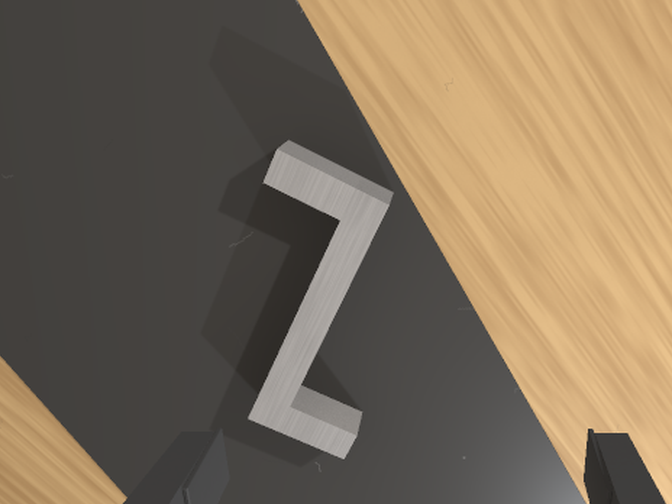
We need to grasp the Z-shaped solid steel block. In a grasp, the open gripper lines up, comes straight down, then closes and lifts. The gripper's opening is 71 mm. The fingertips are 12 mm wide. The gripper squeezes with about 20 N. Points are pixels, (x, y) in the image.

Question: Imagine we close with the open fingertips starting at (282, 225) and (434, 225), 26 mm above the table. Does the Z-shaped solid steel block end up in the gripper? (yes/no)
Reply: no
